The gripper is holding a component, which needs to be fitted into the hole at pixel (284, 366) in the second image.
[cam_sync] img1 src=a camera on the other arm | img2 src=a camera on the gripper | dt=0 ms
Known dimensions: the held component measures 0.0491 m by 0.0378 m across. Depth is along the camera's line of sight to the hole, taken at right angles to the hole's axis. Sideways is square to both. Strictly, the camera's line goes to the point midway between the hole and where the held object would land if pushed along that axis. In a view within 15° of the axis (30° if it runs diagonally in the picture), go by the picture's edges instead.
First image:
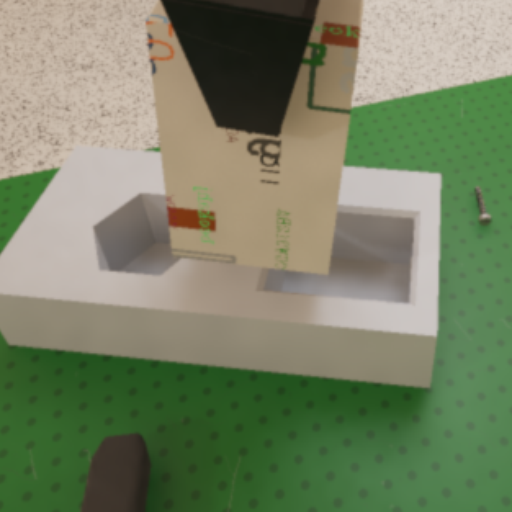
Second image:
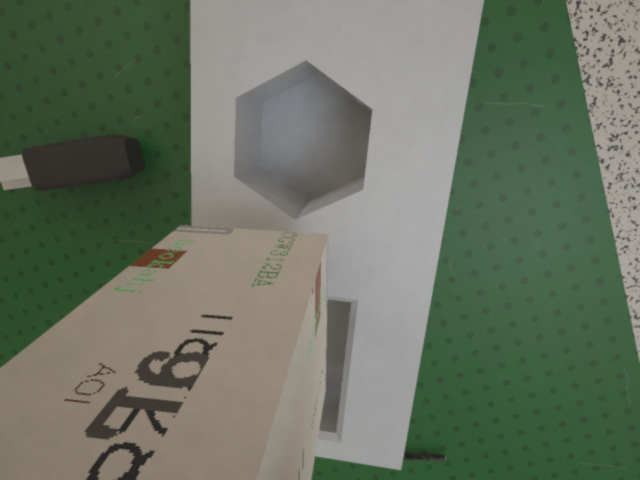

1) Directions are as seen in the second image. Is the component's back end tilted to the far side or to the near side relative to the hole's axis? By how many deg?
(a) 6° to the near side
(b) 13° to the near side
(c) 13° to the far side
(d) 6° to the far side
d
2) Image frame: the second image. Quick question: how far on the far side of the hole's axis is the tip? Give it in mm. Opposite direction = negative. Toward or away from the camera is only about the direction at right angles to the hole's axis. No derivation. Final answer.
-24.0
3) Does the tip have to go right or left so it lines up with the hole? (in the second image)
Right
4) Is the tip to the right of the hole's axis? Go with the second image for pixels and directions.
No
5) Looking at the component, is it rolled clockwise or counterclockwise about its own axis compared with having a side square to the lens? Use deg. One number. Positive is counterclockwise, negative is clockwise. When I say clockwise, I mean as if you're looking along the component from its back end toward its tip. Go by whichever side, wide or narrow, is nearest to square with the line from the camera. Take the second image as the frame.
+25
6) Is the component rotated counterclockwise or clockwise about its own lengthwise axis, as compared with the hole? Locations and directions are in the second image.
Counterclockwise
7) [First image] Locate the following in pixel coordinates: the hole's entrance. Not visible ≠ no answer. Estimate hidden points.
(343, 248)
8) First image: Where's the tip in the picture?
(261, 222)
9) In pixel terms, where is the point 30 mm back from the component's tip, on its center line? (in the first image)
(262, 158)
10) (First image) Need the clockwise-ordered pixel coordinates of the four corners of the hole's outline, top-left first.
(285, 203), (415, 214), (409, 300), (262, 286)
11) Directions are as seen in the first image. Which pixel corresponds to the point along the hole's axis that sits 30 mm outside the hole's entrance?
(341, 189)
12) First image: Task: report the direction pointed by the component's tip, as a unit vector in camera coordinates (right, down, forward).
[-0.12, 0.76, 0.64]
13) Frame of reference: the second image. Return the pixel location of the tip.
(258, 312)
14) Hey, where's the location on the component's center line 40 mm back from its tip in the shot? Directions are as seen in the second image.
(200, 430)
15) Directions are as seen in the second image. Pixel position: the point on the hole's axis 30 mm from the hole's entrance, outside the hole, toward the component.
(261, 431)
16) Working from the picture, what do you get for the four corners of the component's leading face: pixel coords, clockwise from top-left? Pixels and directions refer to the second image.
(185, 227), (325, 235), (323, 386), (203, 374)
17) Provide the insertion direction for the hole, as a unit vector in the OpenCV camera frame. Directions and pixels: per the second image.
[0.12, -0.27, 0.96]
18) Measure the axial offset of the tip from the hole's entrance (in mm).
16.7 mm
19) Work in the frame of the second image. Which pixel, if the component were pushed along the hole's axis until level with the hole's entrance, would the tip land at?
(272, 288)
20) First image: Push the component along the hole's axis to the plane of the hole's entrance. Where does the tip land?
(265, 254)
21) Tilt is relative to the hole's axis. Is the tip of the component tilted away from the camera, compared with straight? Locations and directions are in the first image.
Yes
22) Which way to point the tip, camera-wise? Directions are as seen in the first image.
Toward the camera.
